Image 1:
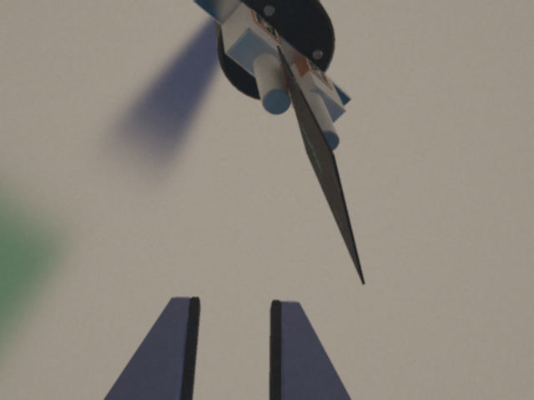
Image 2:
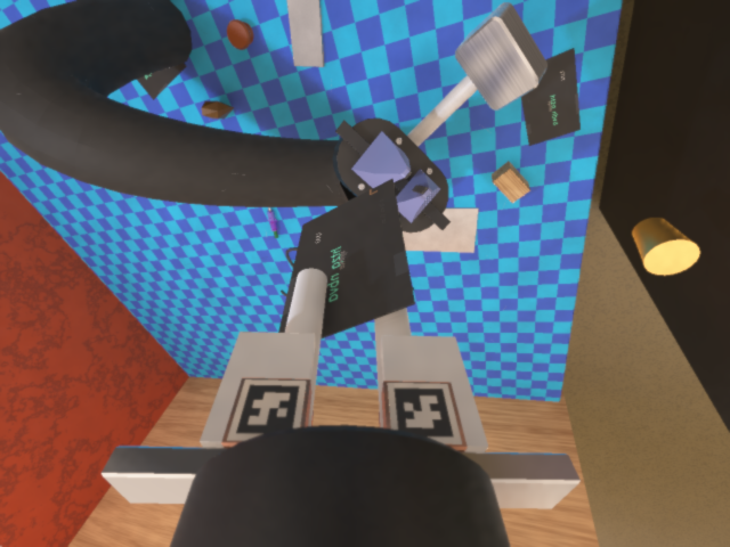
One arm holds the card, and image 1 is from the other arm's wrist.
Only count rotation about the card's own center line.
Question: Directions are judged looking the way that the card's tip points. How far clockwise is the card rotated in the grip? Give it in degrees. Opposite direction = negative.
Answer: -32

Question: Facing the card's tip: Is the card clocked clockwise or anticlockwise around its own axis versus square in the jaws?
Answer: Clockwise

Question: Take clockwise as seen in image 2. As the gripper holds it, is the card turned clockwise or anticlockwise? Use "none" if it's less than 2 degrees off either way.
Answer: Anticlockwise
